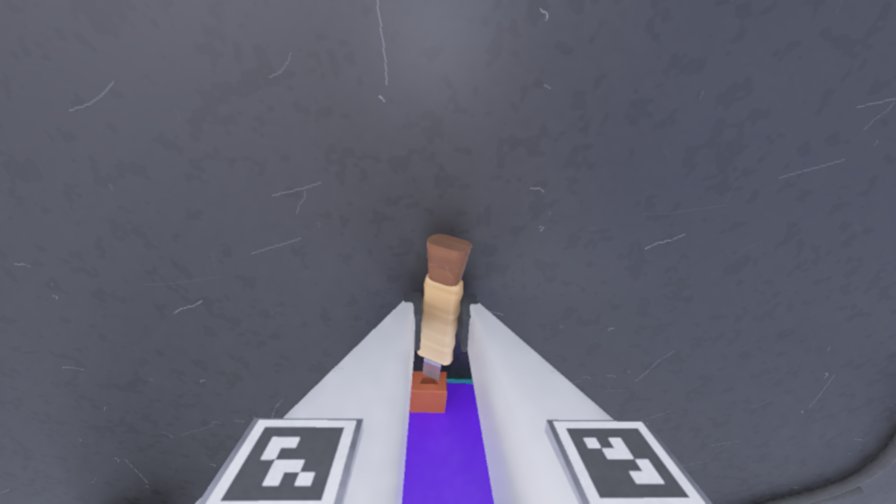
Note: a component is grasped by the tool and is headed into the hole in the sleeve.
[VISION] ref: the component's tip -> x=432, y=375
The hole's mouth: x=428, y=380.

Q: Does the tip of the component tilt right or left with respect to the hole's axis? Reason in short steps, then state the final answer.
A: Tip at x=432, y=375
50 mm back along its center line: x=446, y=267
If it were straight, that would be at x=440, y=274
The difference has a component of 4.9 px right
At about 2.92 px/mm, that's 4.9 / 2.92 = 1.7 mm
Its back end leans asin(1.7 / 50) = 2° that way, so its tip points left
Final answer: Left
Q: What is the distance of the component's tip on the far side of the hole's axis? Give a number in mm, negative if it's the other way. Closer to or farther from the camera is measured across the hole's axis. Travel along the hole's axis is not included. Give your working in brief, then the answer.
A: Tip at x=432, y=375, hole at x=428, y=380
Gap along the axis ≈ 0.6 mm
Pushed straight in, it lands at x=432, y=376
Its miss has a component of 4.9 px to the far side
Scale that way ≈ 2.03 px/mm
Offset = 4.9 / 2.03 = 2.4 mm
Final answer: +2.4
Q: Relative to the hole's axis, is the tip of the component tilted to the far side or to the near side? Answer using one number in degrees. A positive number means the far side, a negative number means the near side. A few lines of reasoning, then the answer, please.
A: If it were straight, the component would be seen about 40° from end-on
It's seen about 46° from end-on
Its back end leans 46 - 40 = 6° to the far side, so its tip points to the near side
Final answer: -6
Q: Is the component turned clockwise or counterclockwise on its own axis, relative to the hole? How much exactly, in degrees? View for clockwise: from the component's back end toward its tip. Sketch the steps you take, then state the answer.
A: Across its tip, its midline runs from x=424, y=371 to x=440, y=378
Matched to the hole, that would run from x=423, y=374 to x=440, y=375
So it's rolled about 27° clockwise
Final answer: Clockwise, 27°
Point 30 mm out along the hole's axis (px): x=433, y=325
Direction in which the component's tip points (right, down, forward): [-0.12, 0.90, 0.42]
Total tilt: 7°
